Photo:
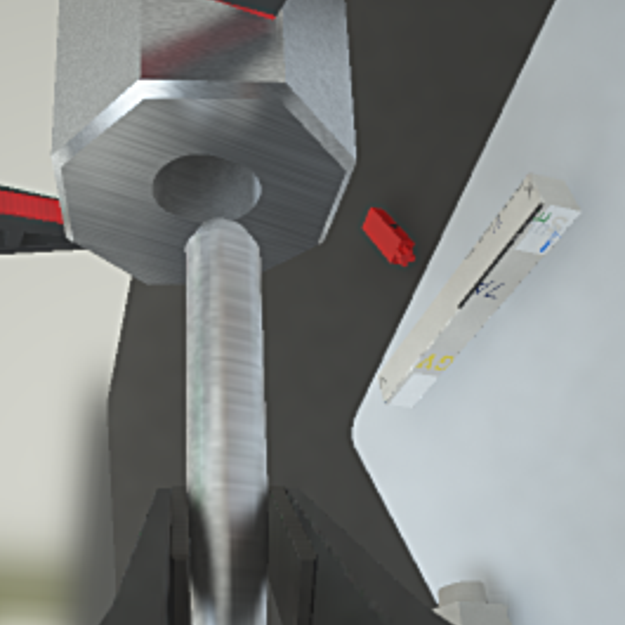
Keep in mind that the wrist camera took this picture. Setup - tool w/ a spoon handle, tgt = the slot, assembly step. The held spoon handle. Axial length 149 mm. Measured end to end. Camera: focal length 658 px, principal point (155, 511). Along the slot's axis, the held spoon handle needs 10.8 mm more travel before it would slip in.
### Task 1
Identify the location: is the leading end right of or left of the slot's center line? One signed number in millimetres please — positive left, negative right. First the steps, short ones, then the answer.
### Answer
Leading end at (222, 230), slot at (206, 191)
Gap along the axis ≈ 10.8 mm
Pushed straight in, it lands at (221, 176)
Its miss has a component of 15.4 px right
Scale that way ≈ 5.6 px/mm
Offset = 15.4 / 5.6 = 2.8 mm
Final answer: -2.8
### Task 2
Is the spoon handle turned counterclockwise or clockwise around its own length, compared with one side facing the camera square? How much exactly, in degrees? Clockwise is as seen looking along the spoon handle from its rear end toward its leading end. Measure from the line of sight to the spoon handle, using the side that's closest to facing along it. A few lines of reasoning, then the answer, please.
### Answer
Across its leading end, its midline runs from (202, 224) to (241, 236)
Square to the camera, that would run from (199, 232) to (245, 229)
So it's rolled about 30° clockwise
Final answer: clockwise, 30°
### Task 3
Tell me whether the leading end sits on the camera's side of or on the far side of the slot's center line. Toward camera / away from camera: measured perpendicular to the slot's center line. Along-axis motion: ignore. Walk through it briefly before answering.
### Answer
Leading end at (222, 230), slot at (206, 191)
Gap along the axis ≈ 10.8 mm
Pushed straight in, it lands at (221, 176)
Its miss has a component of 13.5 px towards the camera
Scale that way ≈ 3.96 px/mm
Offset = 13.5 / 3.96 = 3.4 mm
Final answer: camera's side
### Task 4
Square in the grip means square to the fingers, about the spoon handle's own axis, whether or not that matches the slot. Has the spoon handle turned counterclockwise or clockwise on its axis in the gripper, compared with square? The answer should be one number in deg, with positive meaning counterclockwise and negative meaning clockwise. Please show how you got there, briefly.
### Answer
Across its leading end, its midline runs from (202, 224) to (241, 236)
Square in the fingers, that would run from (199, 230) to (244, 230)
So it's rolled about 25° clockwise
Final answer: -25
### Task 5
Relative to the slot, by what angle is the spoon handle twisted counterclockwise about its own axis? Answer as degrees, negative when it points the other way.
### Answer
0
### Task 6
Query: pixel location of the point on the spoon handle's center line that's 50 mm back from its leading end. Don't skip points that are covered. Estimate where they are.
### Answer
(227, 511)
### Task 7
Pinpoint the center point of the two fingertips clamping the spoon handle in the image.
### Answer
(225, 526)
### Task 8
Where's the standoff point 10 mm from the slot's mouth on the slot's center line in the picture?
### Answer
(206, 239)
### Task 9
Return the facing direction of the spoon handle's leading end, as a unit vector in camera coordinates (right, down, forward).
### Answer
[0.01, -0.97, 0.23]
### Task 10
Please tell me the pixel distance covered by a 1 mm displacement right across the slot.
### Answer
5.5
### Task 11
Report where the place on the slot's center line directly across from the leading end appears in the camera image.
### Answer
(206, 243)
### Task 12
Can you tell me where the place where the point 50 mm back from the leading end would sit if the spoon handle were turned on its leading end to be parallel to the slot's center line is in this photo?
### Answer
(227, 511)
